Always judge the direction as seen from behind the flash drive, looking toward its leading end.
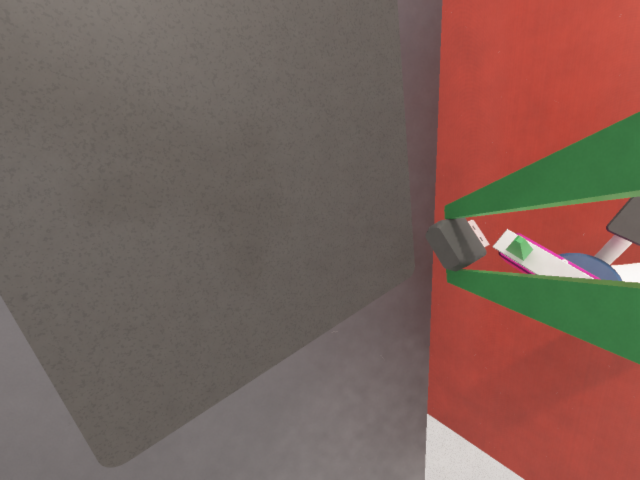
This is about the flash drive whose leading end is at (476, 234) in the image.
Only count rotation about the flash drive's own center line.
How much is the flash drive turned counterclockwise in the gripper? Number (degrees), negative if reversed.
27

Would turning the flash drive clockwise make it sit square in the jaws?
yes
